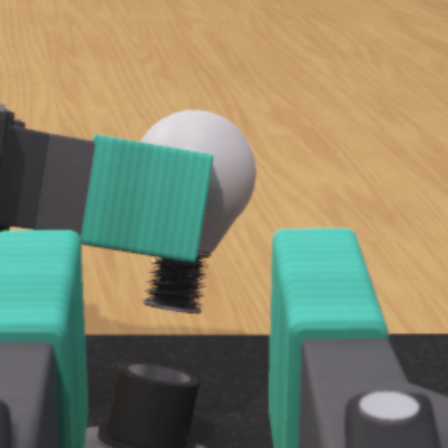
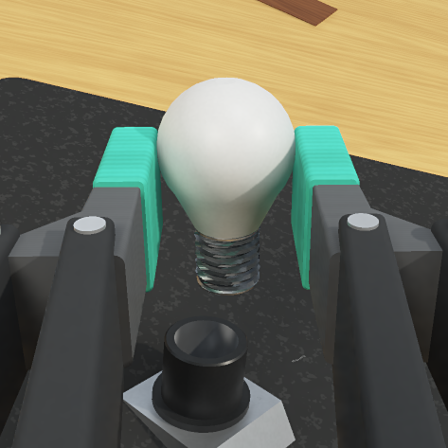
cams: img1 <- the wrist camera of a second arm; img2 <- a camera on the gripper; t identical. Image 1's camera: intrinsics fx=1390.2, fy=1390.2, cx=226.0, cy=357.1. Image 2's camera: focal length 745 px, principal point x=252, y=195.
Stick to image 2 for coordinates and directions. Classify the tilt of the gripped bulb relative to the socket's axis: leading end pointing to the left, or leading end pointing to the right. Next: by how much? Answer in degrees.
Right, 5.6 deg
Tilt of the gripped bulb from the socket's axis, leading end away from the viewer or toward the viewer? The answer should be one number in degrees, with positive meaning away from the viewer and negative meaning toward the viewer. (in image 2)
1.4
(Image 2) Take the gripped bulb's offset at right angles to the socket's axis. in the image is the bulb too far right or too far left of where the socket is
too far right
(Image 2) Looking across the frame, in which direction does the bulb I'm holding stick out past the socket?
To the right.
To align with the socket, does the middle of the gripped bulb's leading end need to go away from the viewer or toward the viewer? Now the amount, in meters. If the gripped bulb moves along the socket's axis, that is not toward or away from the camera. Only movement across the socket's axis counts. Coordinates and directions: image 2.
Toward, 0.0001 m
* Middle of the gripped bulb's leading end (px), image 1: x=172, y=308
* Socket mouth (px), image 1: x=159, y=373
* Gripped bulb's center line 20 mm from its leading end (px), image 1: x=186, y=220
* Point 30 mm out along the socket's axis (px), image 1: x=183, y=245
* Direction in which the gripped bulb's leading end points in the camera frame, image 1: [-0.17, 0.98, 0.10]
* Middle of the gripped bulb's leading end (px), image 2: x=227, y=279
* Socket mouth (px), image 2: x=206, y=338
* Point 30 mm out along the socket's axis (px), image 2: x=217, y=219
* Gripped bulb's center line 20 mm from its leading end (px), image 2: x=226, y=196
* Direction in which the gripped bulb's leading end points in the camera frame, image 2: [-0.01, 0.90, 0.44]
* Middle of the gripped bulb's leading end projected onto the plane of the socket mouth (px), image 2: x=221, y=340
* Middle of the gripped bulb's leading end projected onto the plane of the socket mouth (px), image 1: x=159, y=376
